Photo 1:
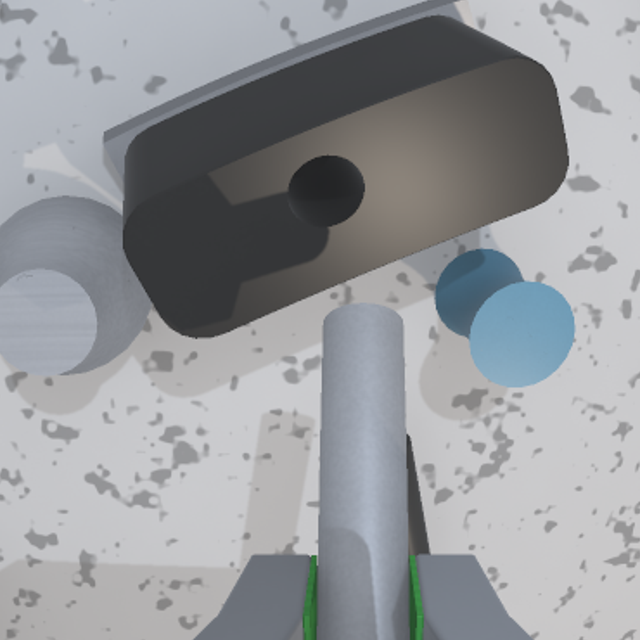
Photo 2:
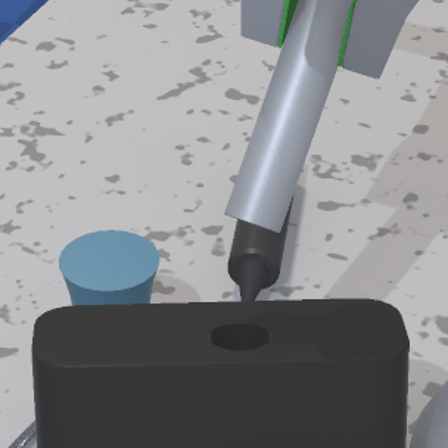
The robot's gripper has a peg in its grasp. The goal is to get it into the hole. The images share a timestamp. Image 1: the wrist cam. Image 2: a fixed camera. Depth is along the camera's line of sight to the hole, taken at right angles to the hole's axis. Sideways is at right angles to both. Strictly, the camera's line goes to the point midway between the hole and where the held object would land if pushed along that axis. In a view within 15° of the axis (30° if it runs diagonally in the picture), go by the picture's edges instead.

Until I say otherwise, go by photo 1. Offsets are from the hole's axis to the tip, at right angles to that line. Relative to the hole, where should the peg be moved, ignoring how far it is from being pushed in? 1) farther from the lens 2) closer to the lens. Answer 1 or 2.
2
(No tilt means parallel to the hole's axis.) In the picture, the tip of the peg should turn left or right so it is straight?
left
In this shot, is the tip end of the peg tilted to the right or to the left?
It's tilted to the right.
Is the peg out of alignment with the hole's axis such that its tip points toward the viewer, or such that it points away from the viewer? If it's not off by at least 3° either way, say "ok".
Toward
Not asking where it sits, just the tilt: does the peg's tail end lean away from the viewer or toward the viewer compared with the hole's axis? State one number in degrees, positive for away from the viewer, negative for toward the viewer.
+20
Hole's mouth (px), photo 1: (326, 191)
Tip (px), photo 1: (363, 324)
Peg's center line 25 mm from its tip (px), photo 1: (363, 462)
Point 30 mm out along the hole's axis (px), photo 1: (369, 266)
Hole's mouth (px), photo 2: (240, 336)
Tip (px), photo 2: (251, 223)
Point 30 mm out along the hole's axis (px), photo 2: (239, 215)
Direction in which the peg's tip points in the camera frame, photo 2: [-0.33, 0.94, 0.05]
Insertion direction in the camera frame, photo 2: [0.05, 0.91, 0.41]
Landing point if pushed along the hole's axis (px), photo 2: (252, 308)
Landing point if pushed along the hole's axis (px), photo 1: (334, 266)
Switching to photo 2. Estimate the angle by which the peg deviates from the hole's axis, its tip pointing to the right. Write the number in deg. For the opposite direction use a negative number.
-19
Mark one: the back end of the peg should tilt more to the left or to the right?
left
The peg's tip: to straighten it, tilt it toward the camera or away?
Away, by 24°.
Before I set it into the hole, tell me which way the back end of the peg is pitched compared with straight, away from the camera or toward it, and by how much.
Away from the camera by 24°
